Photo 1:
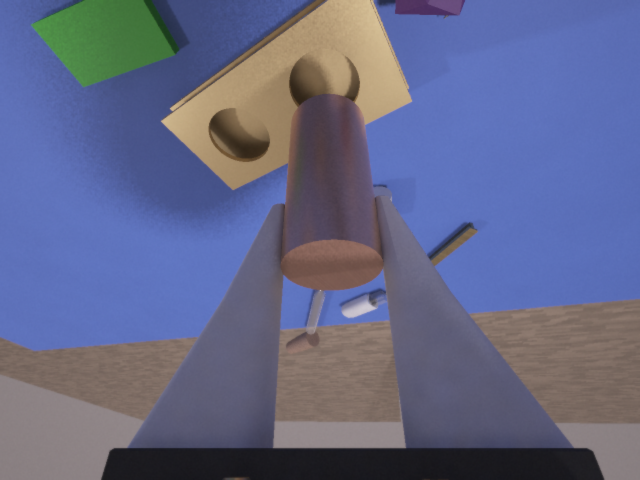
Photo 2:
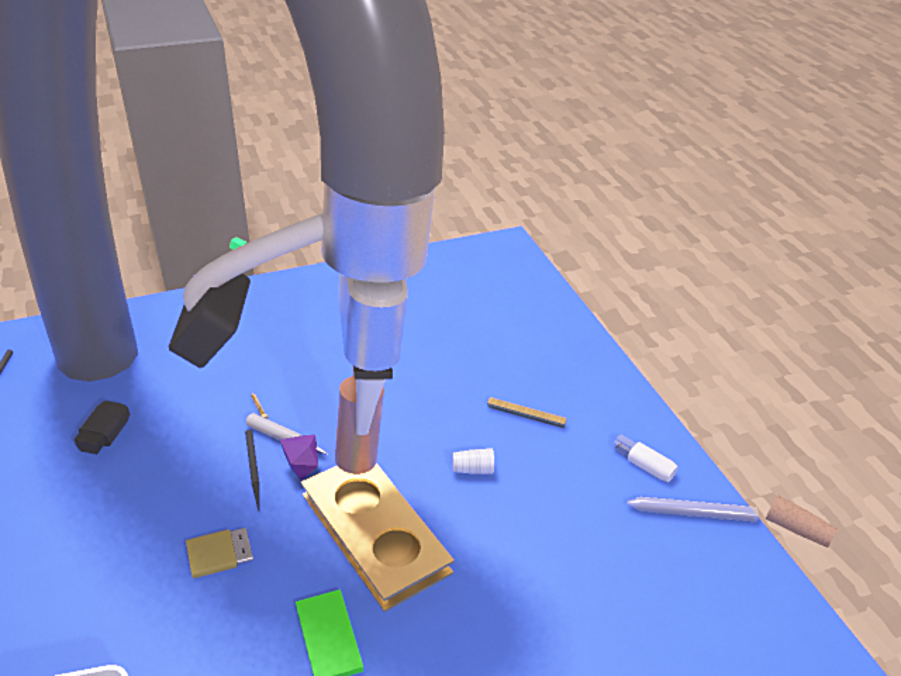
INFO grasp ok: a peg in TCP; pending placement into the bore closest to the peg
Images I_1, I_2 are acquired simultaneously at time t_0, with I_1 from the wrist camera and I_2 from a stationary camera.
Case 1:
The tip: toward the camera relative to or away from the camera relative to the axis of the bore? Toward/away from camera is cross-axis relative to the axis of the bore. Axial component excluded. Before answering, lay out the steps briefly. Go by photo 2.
Photo 2: tip at (355, 459), bore at (357, 495)
Photo 1: tip at (327, 127), bore at (324, 87)
Let g be the gap along the axis, d the offset away from photo 2's camera, and s the offset to the right in photo 2
s ≈ 0.1 mm
In photo 2 it looks 24.5 mm out along the axis: 0.64 g + 0.77 d = 24.5
In photo 1 it looks 3.1 mm across the axis (right is positive): 0.99 d + 0.17 s = 3.1
Solving: g = 34.5 mm, d = 3.1 mm
=> away
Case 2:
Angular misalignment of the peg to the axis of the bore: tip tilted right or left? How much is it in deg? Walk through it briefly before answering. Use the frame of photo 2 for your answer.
Tip at (355, 459)
20 mm back along its center line: (357, 438)
If it were straight, that would be at (354, 439)
The difference has a component of 2.8 px right
At about 1.49 px/mm, that's 2.8 / 1.49 = 1.9 mm
Its rear end leans asin(1.9 / 20) = 5° that way, so its tip points left
=> left, 5 deg
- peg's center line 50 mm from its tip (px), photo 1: (330, 230)
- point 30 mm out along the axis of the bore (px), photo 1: (320, 121)
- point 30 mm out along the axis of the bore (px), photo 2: (356, 467)
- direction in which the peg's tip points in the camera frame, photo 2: [-0.13, 0.80, 0.59]
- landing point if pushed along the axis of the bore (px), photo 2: (357, 491)
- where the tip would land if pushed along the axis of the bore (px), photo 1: (331, 86)
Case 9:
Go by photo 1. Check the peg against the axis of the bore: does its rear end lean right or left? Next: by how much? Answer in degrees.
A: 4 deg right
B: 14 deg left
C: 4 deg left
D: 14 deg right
A
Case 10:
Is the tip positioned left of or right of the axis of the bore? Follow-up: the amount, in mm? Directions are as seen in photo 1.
right, 3.1 mm
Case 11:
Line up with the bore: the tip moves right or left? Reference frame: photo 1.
left
